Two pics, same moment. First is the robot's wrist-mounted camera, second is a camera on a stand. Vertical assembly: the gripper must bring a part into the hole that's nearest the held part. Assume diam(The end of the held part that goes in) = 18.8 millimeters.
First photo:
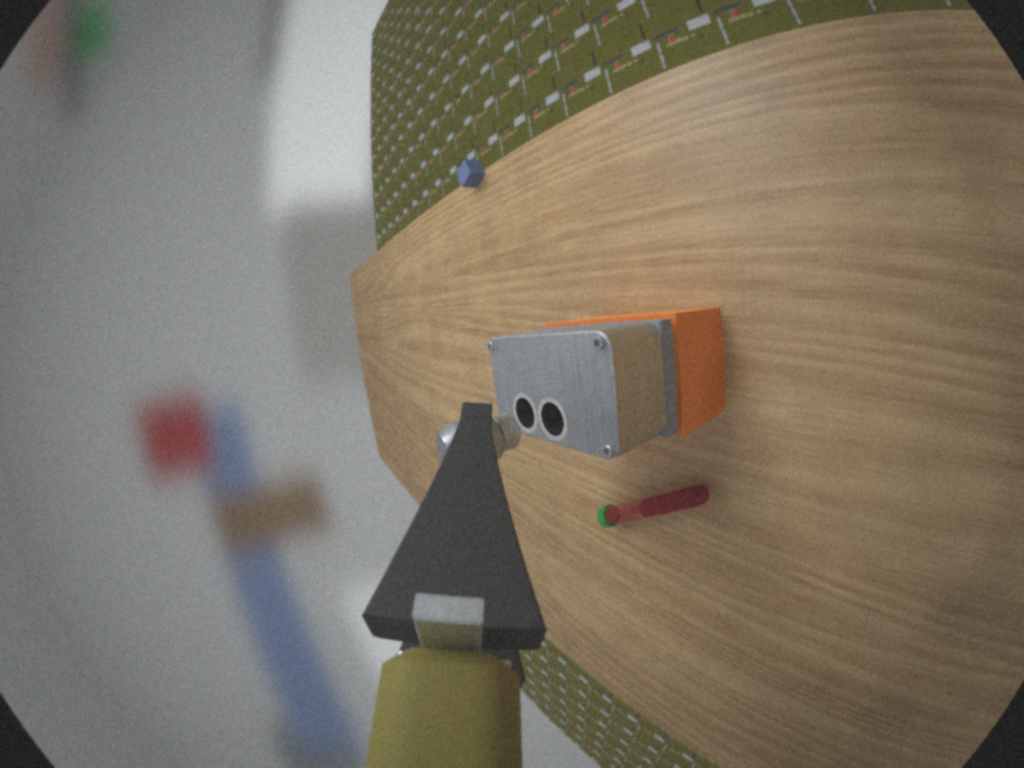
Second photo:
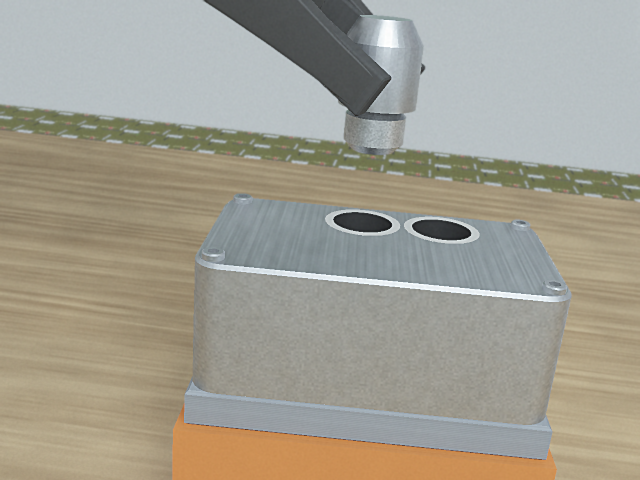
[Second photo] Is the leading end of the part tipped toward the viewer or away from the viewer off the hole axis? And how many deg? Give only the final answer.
0.0 degrees
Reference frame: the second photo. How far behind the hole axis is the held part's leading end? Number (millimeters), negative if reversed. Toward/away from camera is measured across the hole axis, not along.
-1
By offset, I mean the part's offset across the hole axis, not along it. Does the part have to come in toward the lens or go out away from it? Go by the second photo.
out
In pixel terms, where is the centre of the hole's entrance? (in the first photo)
[552, 419]
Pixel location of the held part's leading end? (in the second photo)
[372, 149]
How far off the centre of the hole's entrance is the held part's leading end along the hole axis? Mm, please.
25 mm
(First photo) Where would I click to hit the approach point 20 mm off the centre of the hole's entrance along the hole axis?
[522, 429]
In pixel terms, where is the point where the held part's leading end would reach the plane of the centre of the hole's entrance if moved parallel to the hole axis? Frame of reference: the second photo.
[364, 223]
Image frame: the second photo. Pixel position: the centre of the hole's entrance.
[362, 222]
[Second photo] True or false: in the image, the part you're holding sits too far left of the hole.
False
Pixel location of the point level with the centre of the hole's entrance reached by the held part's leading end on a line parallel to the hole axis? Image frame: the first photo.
[551, 416]
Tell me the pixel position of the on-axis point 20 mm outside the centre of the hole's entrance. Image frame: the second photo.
[368, 163]
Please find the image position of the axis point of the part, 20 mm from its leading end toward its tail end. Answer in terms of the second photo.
[379, 85]
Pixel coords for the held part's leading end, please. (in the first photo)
[513, 429]
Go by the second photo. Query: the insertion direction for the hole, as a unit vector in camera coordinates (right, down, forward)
[-0.08, 0.93, 0.35]
